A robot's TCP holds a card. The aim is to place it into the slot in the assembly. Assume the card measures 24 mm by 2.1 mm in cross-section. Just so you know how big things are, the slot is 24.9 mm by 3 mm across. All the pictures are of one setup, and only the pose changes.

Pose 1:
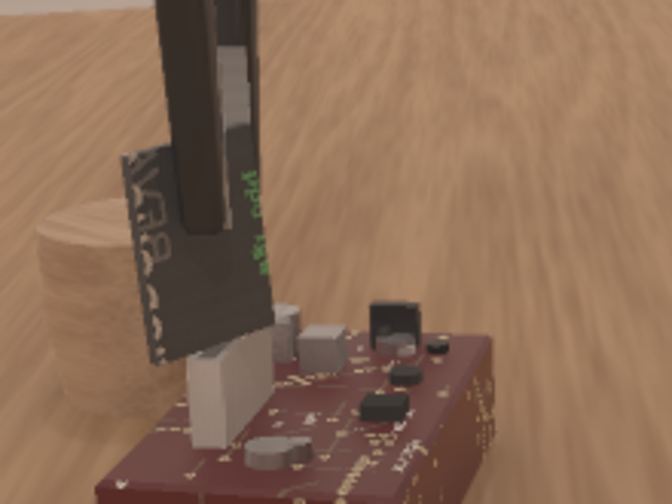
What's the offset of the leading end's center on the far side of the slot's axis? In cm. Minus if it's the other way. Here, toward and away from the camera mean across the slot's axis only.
-0.92
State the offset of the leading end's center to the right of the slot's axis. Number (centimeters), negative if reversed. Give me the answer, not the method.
-0.24
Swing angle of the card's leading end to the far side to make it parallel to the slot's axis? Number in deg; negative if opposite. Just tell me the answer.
1
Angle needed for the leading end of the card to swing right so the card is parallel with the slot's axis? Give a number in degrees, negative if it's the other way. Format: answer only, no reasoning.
-4
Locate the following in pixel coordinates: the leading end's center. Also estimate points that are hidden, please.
(214, 344)
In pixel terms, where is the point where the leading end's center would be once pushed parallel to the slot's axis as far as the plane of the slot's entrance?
(215, 353)
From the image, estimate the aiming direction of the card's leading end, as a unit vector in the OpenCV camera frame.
[0.15, 0.96, 0.22]

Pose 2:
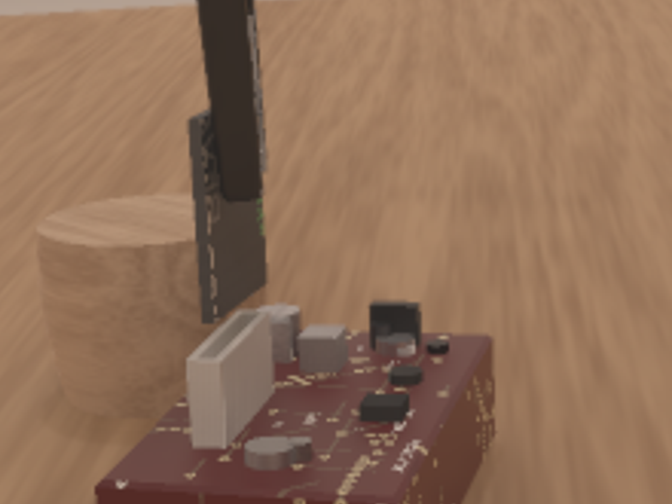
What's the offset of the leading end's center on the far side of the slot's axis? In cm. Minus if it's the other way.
0.38
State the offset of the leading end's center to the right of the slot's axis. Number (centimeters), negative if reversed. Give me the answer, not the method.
0.14
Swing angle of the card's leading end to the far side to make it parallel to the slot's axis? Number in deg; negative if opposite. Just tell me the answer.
0
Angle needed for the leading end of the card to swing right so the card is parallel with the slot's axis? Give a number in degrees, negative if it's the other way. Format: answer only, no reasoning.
0
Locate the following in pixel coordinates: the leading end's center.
(236, 303)
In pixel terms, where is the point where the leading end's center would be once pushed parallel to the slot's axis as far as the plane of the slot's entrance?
(237, 327)
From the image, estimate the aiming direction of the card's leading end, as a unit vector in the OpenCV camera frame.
[0.08, 0.96, 0.25]

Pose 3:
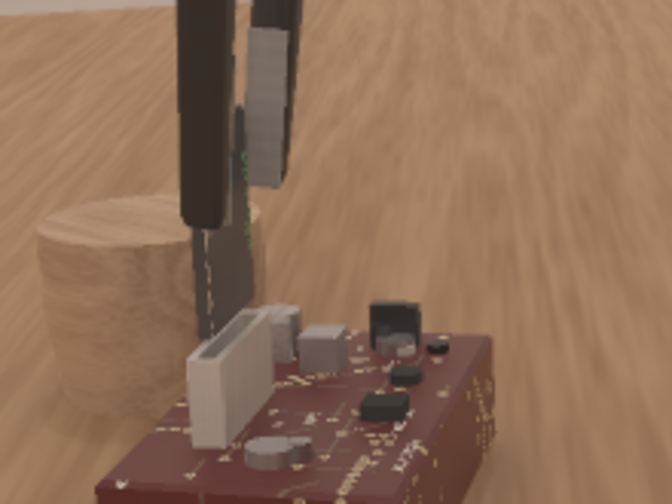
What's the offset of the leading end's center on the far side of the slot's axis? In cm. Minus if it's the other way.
0.01
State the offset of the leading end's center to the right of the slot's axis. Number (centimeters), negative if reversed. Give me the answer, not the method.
-0.01
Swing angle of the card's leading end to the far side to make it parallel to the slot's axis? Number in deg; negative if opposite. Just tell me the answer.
0
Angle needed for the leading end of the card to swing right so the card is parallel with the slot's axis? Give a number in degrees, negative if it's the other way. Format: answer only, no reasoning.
0
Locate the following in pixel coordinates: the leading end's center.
(227, 318)
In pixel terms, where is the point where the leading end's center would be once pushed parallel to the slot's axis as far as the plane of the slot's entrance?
(228, 334)
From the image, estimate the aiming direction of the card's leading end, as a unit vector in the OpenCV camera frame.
[0.08, 0.96, 0.25]

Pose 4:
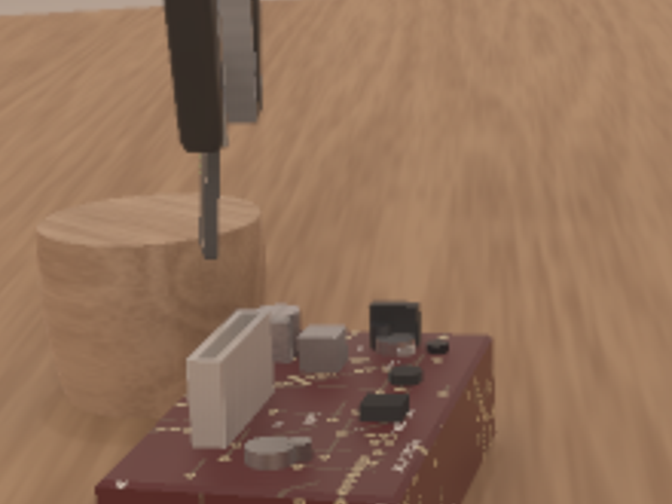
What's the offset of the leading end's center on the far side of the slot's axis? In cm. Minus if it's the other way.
0.10
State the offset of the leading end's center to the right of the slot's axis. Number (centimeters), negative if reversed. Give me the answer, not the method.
-0.25
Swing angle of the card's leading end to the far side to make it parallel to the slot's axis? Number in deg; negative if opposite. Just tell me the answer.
8
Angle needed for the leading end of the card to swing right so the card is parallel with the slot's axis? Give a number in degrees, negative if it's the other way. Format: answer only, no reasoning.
5
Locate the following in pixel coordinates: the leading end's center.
(207, 250)
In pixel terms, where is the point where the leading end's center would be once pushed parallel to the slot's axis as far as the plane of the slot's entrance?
(213, 334)
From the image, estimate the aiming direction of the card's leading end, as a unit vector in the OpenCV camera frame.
[-0.02, 0.99, 0.13]

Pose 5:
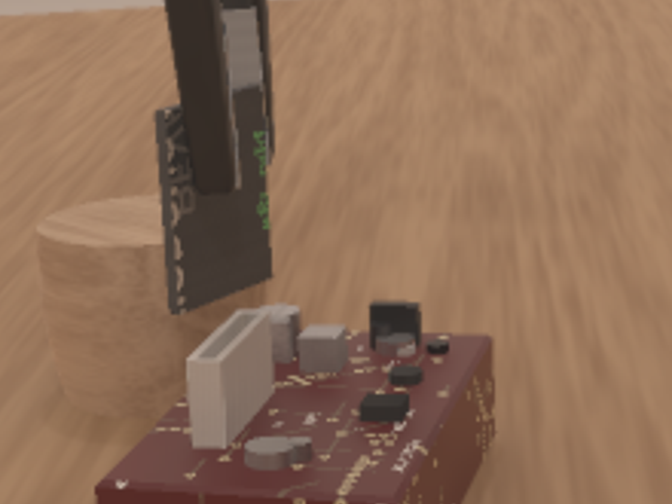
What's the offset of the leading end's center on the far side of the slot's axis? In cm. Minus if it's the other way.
0.42
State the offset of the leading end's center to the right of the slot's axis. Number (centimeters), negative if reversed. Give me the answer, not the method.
-0.07
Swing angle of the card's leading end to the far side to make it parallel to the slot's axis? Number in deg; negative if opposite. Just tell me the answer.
0
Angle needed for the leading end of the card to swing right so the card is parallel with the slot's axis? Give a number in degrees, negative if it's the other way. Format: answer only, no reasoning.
0
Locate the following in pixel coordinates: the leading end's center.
(222, 296)
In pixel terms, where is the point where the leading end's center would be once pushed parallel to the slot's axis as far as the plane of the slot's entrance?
(224, 327)
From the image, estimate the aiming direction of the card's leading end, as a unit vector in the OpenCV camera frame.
[0.08, 0.96, 0.25]
